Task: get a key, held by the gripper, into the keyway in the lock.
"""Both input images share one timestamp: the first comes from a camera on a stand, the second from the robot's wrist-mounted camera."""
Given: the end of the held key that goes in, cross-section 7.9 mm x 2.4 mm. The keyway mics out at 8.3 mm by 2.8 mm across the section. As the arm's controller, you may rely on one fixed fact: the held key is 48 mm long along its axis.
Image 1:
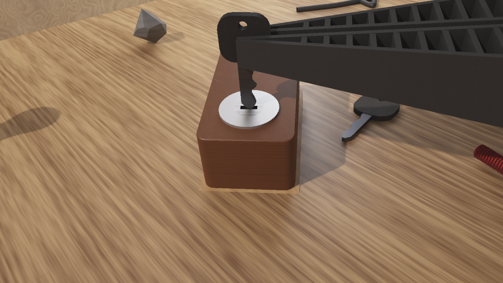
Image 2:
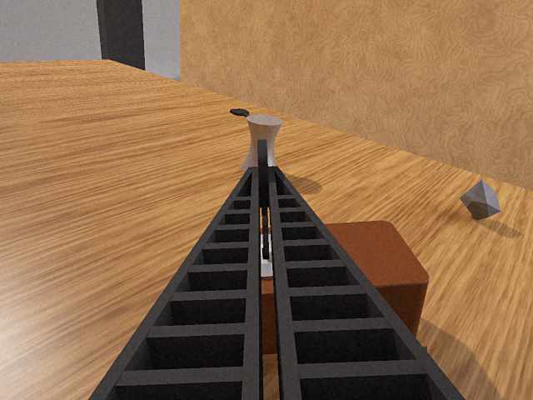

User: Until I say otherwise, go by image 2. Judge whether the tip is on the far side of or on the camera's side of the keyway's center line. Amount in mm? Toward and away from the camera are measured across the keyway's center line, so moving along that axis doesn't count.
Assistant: camera's side, 0.6 mm
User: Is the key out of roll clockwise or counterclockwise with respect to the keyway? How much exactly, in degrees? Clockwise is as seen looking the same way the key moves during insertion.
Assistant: clockwise, 3 degrees
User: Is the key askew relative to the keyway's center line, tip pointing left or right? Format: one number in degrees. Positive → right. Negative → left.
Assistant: 0
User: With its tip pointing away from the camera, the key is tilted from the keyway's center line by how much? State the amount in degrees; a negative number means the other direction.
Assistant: 0
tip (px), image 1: (250, 106)
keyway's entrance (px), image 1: (248, 107)
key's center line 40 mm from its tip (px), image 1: (243, 32)
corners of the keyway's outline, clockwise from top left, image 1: (240, 105), (257, 105), (257, 109), (240, 109)
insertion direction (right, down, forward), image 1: [0.07, 0.75, 0.66]
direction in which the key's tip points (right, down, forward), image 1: [0.07, 0.75, 0.66]
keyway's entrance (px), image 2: (265, 253)
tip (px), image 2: (266, 254)
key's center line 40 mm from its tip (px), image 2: (263, 166)
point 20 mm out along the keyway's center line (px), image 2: (263, 212)
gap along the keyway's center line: 0.1 mm
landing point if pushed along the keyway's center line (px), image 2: (266, 254)
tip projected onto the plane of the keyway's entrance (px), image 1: (250, 107)
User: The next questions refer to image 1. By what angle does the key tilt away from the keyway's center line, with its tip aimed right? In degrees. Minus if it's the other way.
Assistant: 0
